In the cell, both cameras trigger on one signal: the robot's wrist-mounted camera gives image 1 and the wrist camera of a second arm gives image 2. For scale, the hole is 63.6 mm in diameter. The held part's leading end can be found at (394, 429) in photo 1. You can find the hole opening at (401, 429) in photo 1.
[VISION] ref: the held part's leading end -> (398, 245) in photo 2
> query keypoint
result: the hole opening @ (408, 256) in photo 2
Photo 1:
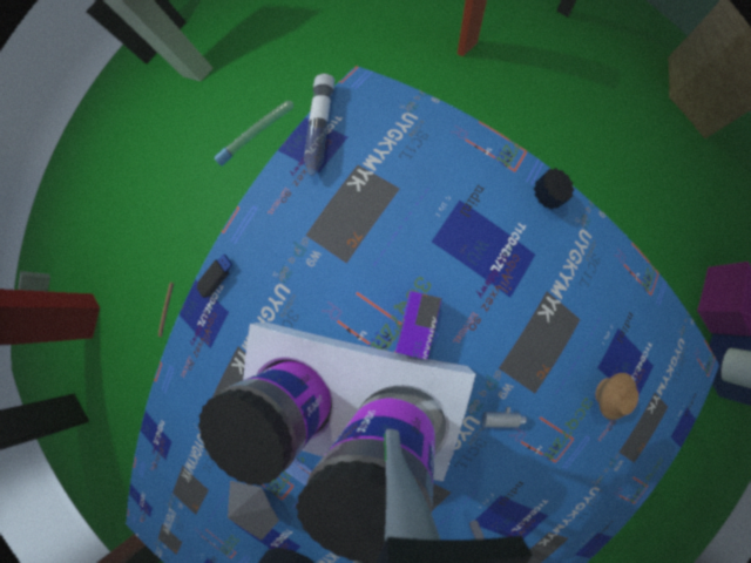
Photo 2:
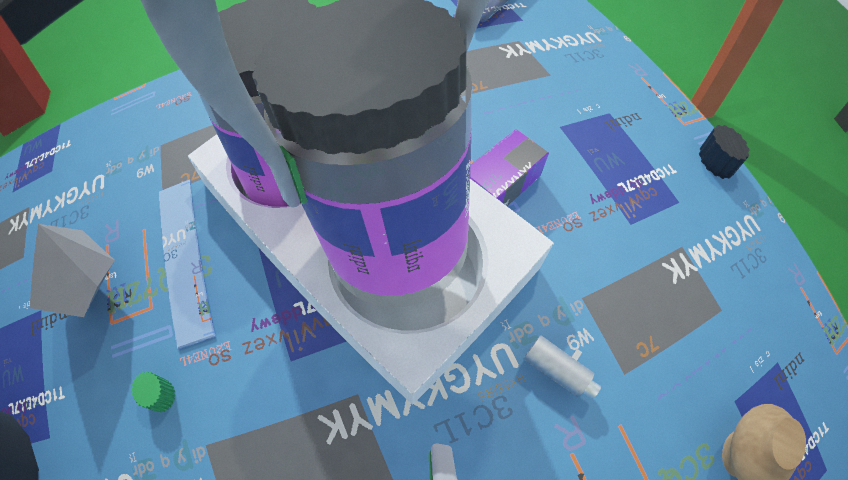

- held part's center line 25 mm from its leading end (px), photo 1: (388, 446)
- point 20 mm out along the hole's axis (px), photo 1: (400, 442)
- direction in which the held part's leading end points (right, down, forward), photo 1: [0.18, 0.03, 0.98]
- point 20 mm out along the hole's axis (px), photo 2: (407, 232)
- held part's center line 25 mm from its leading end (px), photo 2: (391, 211)
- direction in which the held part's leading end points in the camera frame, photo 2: [0.06, 0.52, 0.85]
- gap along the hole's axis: 3 mm
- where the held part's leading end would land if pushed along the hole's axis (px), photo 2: (398, 248)
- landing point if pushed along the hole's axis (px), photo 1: (394, 427)
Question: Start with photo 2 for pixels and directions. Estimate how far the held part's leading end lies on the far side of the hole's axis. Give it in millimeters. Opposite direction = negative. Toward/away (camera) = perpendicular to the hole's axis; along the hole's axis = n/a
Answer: 4
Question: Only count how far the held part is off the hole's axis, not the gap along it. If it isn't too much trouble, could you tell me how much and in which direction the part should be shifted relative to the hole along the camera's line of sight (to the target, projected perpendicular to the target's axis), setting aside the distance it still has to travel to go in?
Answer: 4 mm toward the camera
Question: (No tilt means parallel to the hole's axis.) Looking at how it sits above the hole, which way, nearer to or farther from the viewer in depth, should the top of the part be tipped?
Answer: Toward the viewer
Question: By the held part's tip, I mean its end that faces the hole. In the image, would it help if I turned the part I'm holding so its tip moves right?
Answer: No
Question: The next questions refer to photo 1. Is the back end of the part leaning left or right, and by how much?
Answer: Left, 5°
